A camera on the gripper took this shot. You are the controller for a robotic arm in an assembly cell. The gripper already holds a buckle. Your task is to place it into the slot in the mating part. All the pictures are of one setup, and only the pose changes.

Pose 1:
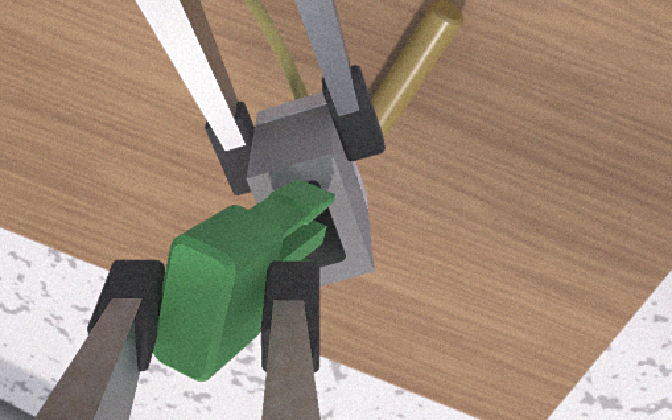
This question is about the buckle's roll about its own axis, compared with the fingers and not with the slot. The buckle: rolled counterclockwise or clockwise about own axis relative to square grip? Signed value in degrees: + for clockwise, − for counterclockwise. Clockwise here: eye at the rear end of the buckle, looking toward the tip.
14.0
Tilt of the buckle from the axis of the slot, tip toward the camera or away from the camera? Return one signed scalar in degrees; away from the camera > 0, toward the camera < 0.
9.1
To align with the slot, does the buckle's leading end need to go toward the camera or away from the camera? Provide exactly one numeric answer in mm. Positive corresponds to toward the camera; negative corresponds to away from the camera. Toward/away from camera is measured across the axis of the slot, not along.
-2.4
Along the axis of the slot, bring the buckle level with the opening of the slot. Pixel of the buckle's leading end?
x=306, y=214

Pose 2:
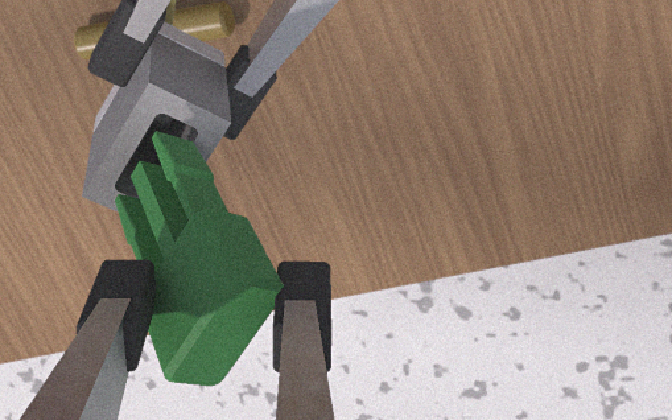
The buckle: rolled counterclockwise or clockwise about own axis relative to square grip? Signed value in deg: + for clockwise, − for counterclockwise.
34.4
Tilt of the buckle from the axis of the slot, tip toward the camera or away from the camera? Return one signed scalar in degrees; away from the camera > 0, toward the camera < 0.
-7.5
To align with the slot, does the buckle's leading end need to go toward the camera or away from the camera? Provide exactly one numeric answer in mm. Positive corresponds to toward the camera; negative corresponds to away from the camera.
0.0
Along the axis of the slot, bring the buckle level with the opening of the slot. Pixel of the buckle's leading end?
x=154, y=160
